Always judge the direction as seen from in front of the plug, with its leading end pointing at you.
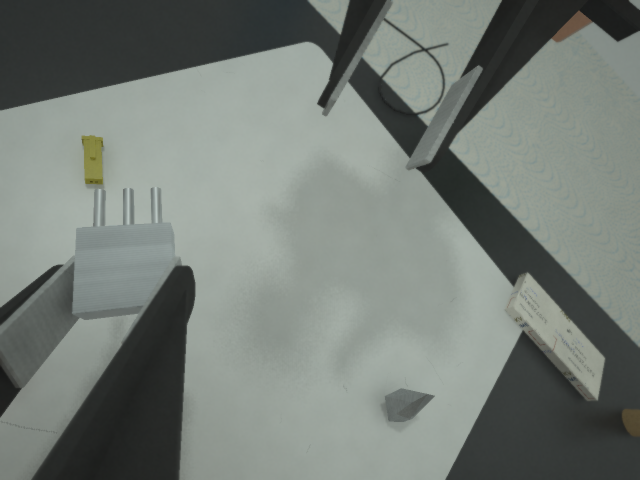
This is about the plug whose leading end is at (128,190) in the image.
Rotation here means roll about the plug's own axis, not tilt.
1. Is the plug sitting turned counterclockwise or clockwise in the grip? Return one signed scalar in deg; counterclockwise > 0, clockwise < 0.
13
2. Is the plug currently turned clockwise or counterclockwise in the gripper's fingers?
Counterclockwise
